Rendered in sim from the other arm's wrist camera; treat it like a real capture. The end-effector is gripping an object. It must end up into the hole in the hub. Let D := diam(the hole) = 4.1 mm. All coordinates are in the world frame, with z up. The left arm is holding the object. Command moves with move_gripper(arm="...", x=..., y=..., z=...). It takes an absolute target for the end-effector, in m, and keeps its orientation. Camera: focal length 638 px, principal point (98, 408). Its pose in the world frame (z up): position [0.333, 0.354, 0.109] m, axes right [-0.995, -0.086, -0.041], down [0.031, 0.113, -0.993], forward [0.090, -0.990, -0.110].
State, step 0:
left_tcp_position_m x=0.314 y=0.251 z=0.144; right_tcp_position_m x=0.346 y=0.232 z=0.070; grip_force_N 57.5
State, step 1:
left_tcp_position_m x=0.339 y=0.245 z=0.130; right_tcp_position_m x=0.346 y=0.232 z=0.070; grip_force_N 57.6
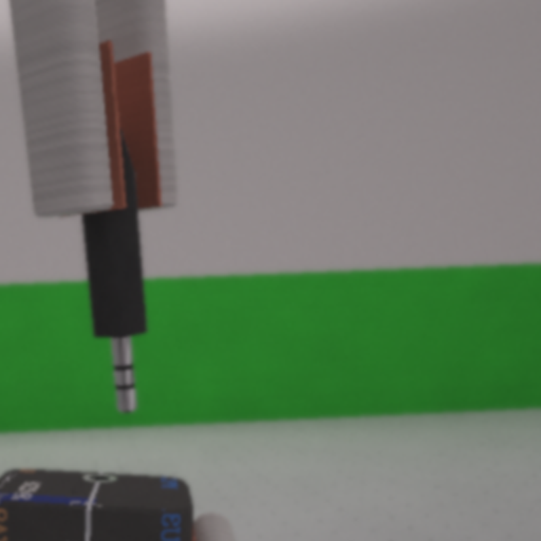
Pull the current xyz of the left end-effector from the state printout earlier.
x=0.339 y=0.245 z=0.130

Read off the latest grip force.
57.6 N
